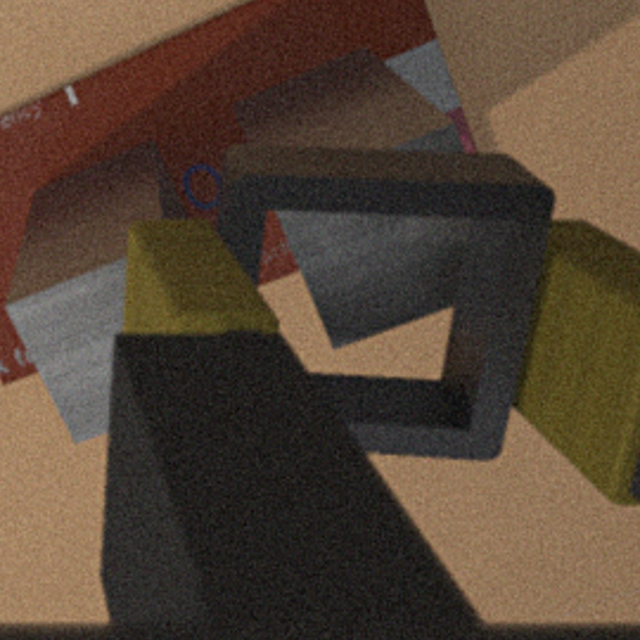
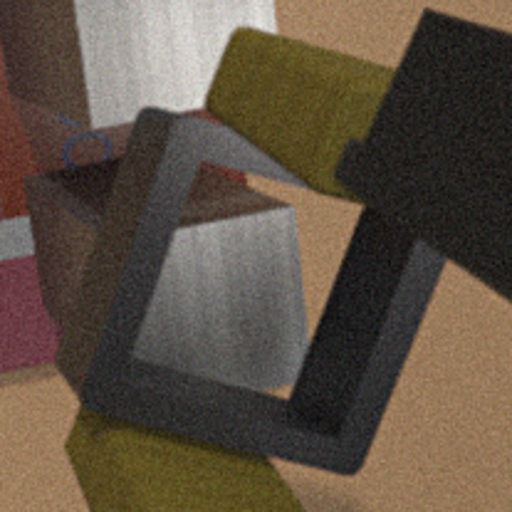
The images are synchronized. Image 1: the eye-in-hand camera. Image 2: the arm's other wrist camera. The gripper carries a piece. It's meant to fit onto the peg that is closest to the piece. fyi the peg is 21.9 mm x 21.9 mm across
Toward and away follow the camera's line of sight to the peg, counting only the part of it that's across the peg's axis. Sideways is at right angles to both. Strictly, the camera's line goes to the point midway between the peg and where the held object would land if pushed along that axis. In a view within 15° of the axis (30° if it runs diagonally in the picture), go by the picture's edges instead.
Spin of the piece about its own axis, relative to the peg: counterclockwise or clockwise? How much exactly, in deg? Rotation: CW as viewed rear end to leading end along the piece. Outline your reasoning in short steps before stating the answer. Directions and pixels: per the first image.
Across its leading end, its midline runs from (211, 274) to (491, 287)
Matched to the peg, that would run from (220, 329) to (487, 228)
So it's rolled about 27° clockwise
Final answer: 27° clockwise
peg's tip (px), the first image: (391, 241)
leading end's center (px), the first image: (349, 280)
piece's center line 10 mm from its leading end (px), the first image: (366, 313)
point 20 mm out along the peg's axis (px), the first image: (432, 304)
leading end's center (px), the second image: (226, 275)
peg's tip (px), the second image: (212, 313)
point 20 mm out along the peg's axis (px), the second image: (281, 364)
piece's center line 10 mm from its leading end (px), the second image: (261, 297)
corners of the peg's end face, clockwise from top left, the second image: (109, 243), (294, 205), (313, 380), (134, 416)
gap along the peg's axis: 6.4 mm
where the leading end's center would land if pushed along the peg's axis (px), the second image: (206, 262)
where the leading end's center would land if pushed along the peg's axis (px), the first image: (339, 261)
